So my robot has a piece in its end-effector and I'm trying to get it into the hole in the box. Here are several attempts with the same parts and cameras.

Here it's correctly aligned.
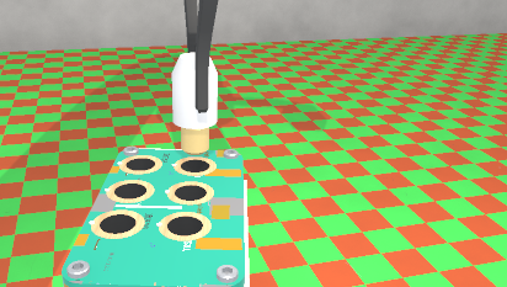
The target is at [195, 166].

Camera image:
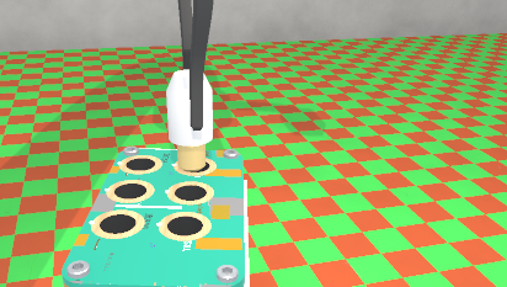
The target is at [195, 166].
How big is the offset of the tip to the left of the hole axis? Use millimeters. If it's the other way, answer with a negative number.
1
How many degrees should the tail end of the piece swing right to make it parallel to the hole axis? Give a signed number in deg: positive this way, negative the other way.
1.5
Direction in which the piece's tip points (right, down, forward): [0.00, 0.91, 0.41]

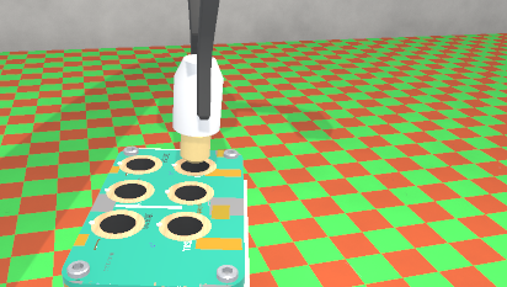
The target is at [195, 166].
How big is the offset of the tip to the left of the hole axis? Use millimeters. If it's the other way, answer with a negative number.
0
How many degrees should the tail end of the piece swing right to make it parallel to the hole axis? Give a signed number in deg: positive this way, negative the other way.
-2.7
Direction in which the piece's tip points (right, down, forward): [-0.08, 0.89, 0.46]

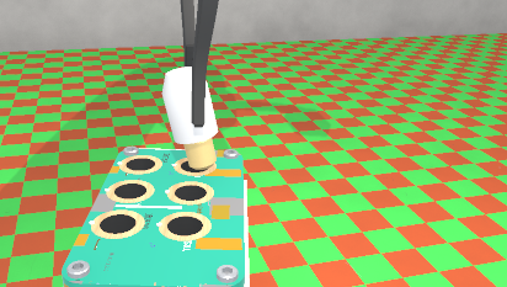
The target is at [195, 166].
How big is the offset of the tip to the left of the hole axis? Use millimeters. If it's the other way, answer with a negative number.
-4
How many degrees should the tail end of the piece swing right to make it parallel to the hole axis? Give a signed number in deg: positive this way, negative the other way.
13.0
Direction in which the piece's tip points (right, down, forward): [0.20, 0.91, 0.37]

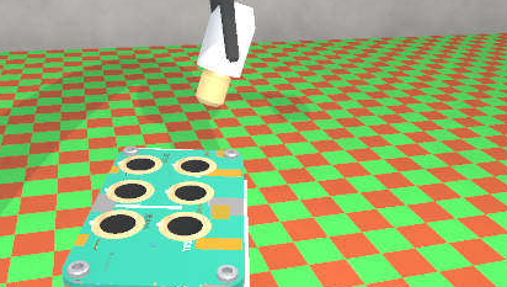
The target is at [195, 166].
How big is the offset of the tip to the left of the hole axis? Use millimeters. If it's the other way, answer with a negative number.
-5
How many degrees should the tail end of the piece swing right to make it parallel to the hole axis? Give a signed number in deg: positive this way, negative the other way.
-16.5
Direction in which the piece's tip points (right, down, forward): [-0.30, 0.93, 0.22]
